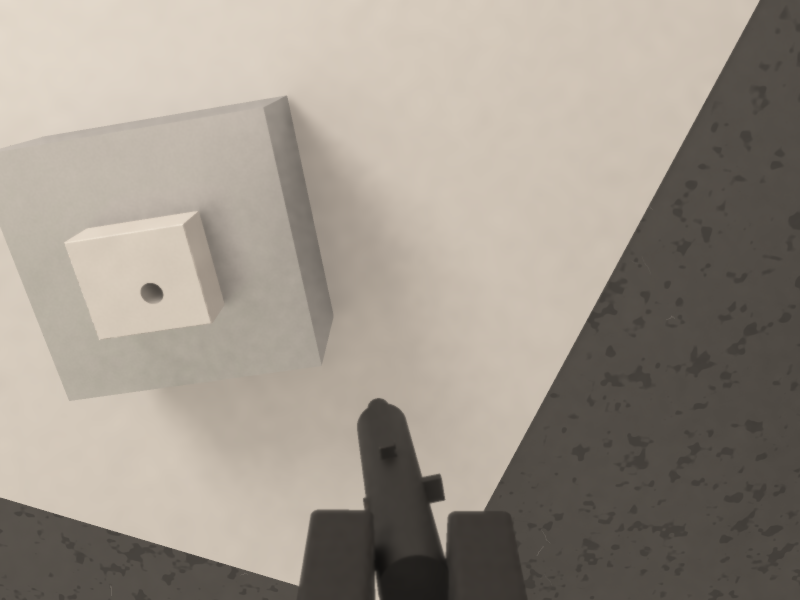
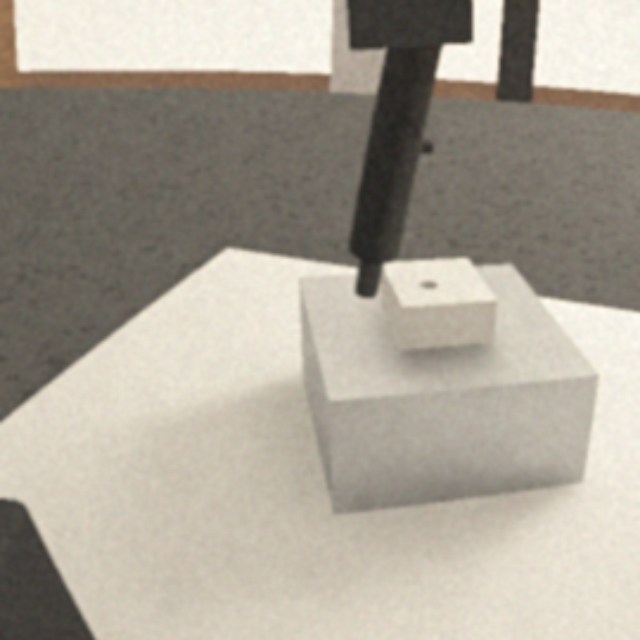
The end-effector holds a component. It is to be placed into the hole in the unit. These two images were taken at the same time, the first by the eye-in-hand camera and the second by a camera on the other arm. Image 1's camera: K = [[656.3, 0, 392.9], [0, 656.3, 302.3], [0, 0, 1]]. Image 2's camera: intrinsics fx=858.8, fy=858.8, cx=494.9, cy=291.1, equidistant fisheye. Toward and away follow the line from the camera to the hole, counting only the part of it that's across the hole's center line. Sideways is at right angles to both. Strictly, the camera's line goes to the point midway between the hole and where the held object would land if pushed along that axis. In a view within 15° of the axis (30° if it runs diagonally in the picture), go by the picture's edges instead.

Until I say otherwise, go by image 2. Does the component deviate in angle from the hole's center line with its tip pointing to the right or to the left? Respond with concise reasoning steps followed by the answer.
Tip at (365, 292)
50 mm back along its center line: (403, 99)
If it were straight, that would be at (369, 89)
The difference has a component of 34.9 px to the right
At about 4.52 px/mm, that's 34.9 / 4.52 = 7.7 mm
Its rear end leans asin(7.7 / 50) = 9° that way, so its tip points to the left
=> left

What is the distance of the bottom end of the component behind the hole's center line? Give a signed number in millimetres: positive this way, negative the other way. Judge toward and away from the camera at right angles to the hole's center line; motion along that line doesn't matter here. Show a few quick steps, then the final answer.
Image 2: tip at (365, 292), hole at (428, 284)
Image 1: tip at (378, 408), hole at (151, 293)
Let g be the gap along the axis, d the offset away from image 2's camera, and s the offset to the right in image 2
s ≈ -17.7 mm
In image 2 it looks -2.6 mm out along the axis: 0.91 g + 0.41 d + 0.01 s = -2.6
In image 1 it looks 62.5 mm across the axis (right is positive): -0.73 d - 0.68 s = 62.5
Solving: g = 28.5 mm, d = -69.1 mm
=> -69.1

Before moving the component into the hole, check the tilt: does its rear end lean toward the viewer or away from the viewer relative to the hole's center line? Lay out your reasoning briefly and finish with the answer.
If it were straight, the component would be seen about 65° from end-on
It's seen about 59° from end-on
Its rear end leans 65 - 59 = 6° toward the viewer, so its tip points away from the viewer
=> toward

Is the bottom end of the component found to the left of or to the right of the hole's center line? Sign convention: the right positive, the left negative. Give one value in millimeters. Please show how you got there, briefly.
Tip at (365, 292), hole at (428, 284)
Gap along the axis ≈ 28.6 mm
Pushed straight in, it lands at (365, 393)
Its miss has a component of 59.9 px to the left
Scale that way ≈ 3.39 px/mm
Offset = 59.9 / 3.39 = 17.7 mm
=> -17.7
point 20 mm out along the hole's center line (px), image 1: (125, 320)
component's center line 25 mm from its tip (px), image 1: (386, 450)
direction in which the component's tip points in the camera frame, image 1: [-0.10, -0.23, 0.97]
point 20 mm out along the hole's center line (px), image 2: (431, 228)
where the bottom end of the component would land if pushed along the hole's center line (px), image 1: (381, 359)
